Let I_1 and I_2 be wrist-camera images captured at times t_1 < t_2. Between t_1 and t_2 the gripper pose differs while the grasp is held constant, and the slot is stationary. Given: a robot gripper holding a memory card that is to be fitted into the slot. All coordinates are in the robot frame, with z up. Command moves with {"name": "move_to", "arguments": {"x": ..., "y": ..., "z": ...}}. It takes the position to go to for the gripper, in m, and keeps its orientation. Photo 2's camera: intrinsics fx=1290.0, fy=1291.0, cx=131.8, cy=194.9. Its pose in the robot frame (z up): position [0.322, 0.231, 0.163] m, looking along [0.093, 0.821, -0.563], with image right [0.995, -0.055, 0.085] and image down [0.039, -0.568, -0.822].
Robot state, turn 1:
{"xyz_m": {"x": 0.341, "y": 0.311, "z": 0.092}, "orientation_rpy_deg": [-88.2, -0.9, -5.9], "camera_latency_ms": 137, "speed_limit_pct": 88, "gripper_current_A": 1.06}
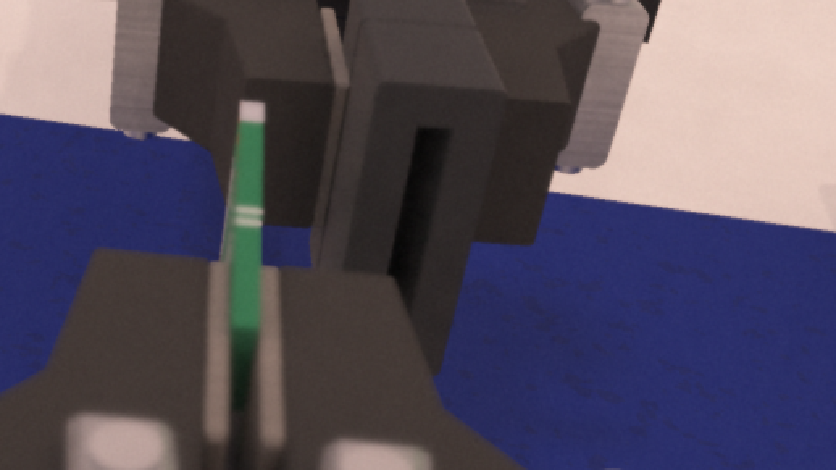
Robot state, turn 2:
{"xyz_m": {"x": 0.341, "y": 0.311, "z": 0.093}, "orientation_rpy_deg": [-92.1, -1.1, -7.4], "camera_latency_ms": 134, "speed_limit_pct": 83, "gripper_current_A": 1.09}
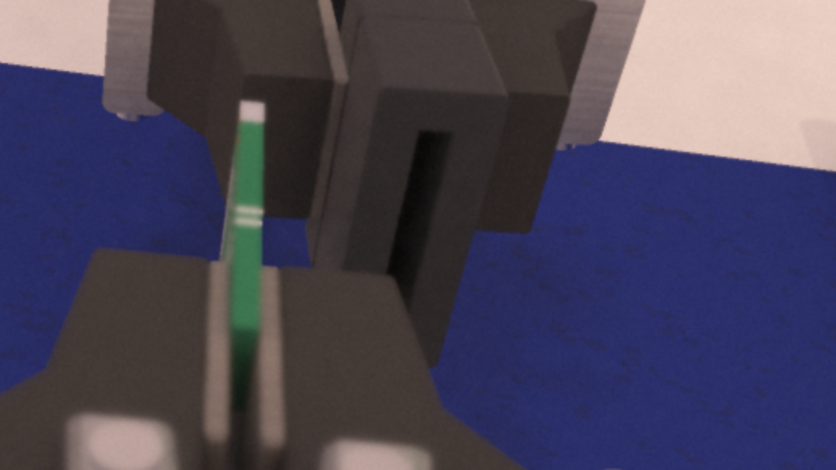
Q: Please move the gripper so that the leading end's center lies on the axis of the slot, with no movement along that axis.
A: {"name": "move_to", "arguments": {"x": 0.359, "y": 0.310, "z": 0.091}}
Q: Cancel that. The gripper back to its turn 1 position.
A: {"name": "move_to", "arguments": {"x": 0.341, "y": 0.311, "z": 0.092}}
